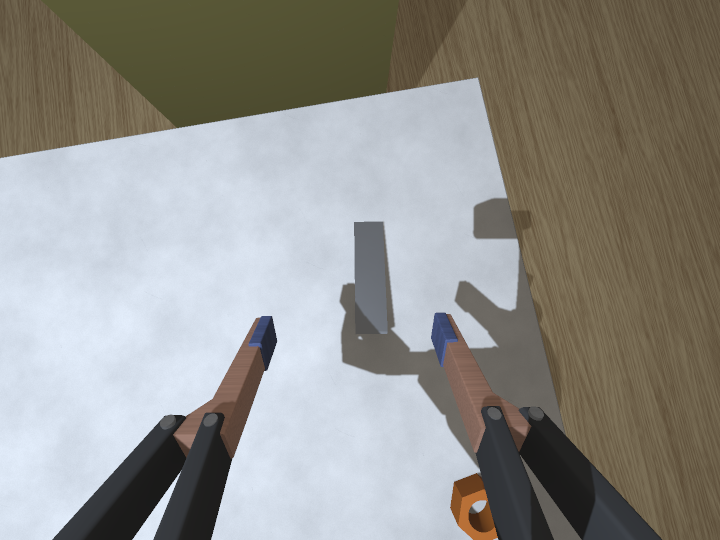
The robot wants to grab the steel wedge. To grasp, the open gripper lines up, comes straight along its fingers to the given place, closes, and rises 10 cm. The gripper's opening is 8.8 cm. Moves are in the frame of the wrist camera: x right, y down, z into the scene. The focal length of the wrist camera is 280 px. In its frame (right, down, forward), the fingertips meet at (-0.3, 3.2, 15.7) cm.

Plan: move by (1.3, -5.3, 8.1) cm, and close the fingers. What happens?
The fingers miss it, and close on air.

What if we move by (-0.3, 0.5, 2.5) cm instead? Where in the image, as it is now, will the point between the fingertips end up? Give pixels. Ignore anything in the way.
(350, 326)

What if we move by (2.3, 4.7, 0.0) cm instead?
(395, 411)

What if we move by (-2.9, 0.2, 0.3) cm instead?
(304, 329)

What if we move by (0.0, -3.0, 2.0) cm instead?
(354, 273)

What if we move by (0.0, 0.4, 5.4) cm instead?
(355, 317)

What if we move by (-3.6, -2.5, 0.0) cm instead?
(290, 283)

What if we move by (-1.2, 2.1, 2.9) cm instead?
(337, 349)

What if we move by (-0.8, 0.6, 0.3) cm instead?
(339, 336)
